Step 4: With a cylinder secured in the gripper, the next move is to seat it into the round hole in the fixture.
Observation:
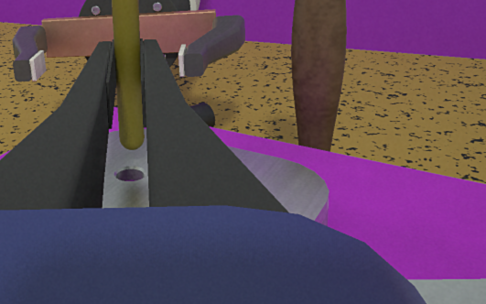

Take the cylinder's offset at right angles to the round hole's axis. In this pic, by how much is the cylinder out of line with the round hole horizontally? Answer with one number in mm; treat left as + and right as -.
-1 mm

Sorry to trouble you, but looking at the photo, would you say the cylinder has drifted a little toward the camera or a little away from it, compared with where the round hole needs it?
away
